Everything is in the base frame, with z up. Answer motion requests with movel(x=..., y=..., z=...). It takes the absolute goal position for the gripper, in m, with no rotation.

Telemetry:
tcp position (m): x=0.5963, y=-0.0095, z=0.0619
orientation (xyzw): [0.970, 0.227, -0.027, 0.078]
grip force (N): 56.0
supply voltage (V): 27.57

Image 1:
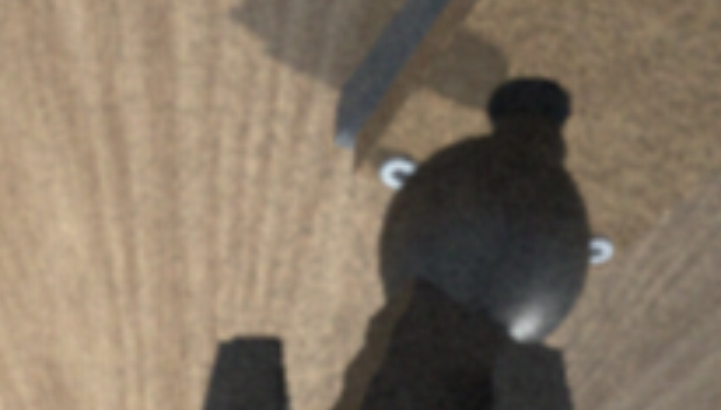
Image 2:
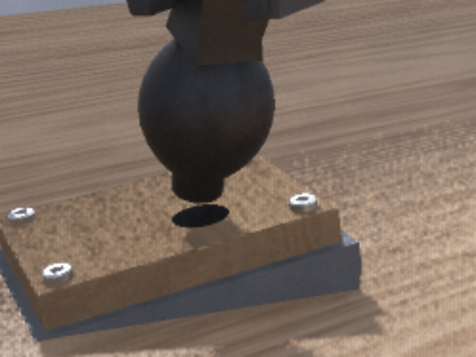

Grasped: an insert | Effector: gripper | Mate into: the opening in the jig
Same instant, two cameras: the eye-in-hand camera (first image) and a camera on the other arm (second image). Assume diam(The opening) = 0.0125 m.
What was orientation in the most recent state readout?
[0.970, 0.227, -0.027, 0.078]
